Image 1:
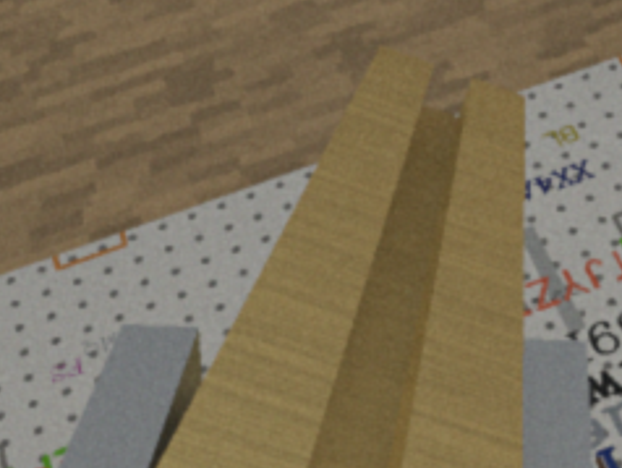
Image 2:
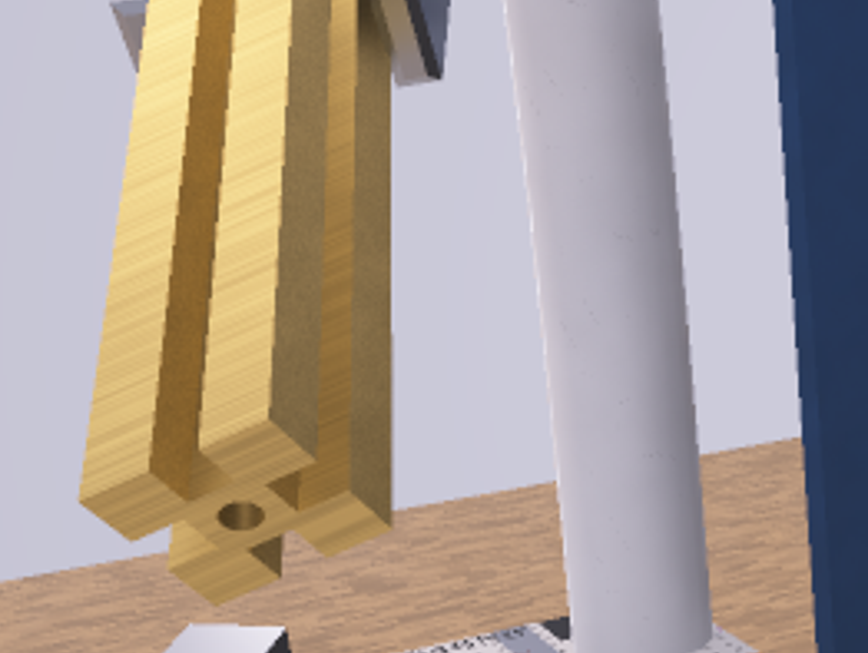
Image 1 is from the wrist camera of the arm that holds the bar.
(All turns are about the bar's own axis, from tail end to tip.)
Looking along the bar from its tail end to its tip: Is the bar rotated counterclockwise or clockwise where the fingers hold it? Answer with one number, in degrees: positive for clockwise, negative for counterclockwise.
18
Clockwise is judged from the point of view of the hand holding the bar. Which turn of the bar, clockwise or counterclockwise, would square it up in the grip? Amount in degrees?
18° counterclockwise
